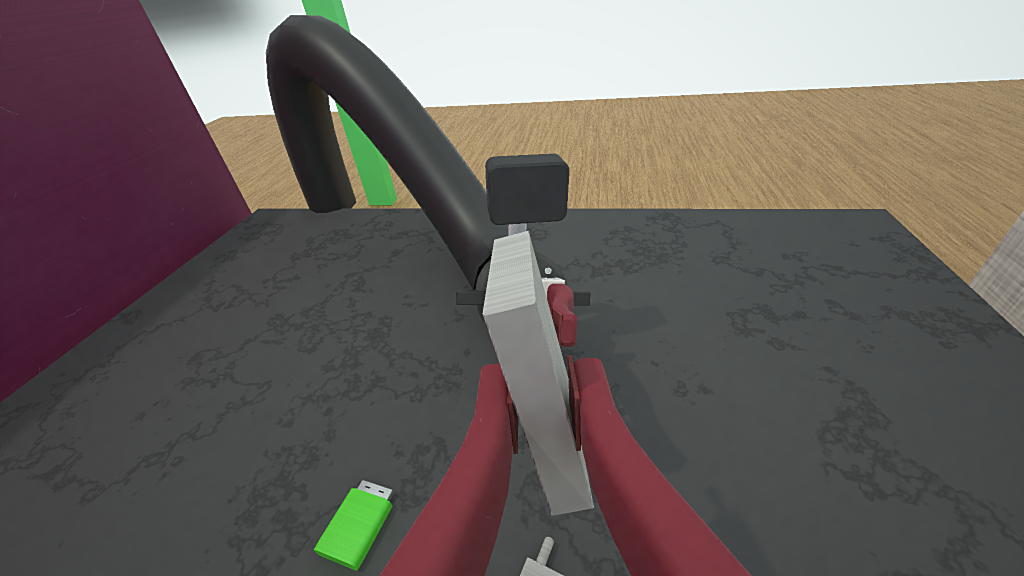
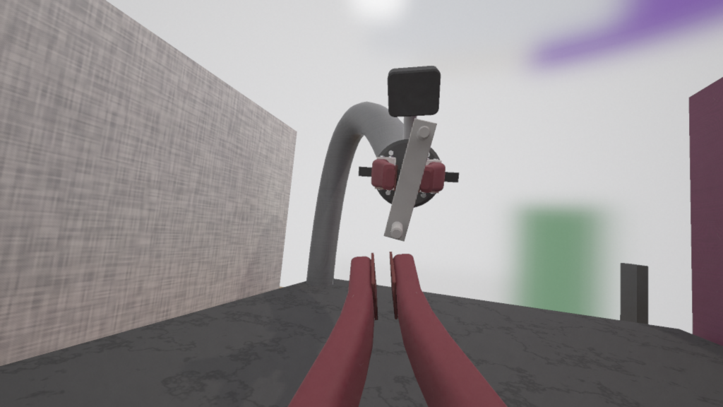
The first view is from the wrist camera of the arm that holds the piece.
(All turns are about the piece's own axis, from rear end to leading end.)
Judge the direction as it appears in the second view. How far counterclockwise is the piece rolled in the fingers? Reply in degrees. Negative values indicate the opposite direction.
-10
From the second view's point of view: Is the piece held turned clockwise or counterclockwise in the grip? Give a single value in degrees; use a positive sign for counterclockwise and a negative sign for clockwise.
-10
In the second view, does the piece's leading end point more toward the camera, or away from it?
toward
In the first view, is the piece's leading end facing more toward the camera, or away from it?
away
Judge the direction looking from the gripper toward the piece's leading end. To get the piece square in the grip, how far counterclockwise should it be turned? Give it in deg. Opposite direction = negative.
-10
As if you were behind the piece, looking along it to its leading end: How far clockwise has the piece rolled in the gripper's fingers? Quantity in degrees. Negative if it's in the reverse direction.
-10
